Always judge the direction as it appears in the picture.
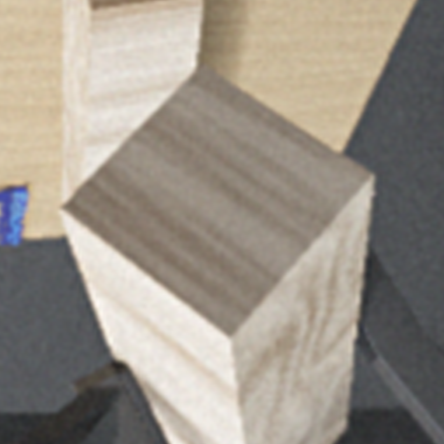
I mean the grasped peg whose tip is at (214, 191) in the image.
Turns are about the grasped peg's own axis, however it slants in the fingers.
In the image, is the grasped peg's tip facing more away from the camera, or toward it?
Toward
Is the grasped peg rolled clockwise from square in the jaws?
No
